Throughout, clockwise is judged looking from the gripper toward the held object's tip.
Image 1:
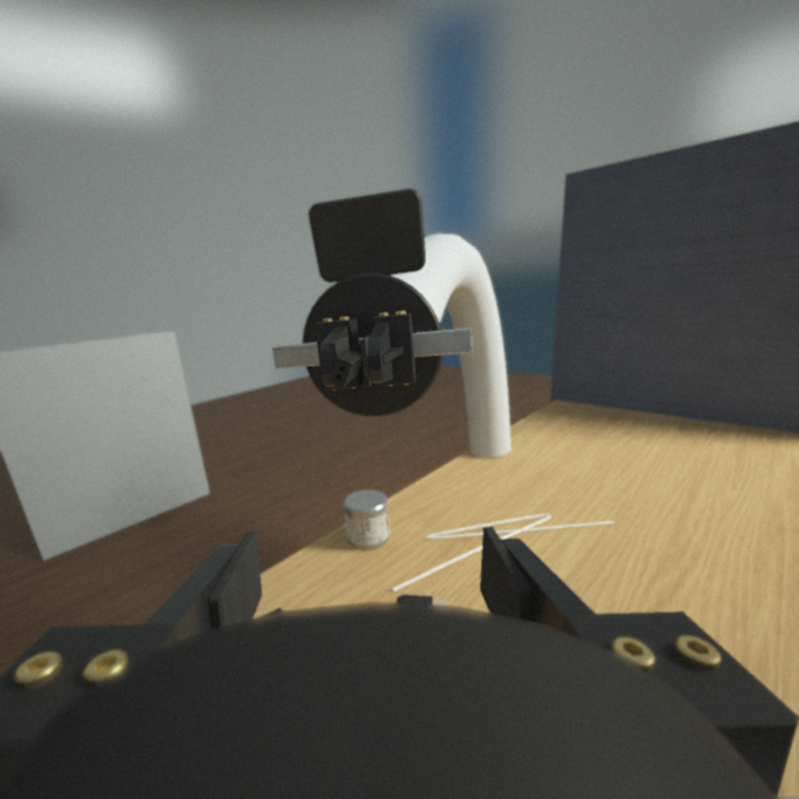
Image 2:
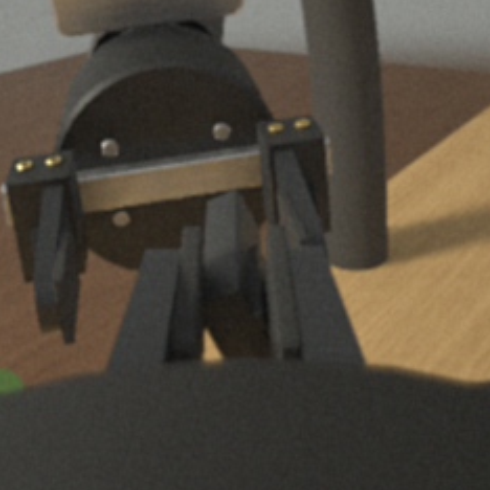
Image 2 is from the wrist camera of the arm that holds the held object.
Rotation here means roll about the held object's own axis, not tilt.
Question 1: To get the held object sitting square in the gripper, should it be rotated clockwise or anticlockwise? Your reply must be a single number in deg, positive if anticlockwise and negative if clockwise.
-26
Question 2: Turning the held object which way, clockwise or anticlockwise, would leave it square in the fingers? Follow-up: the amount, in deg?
clockwise, 26°
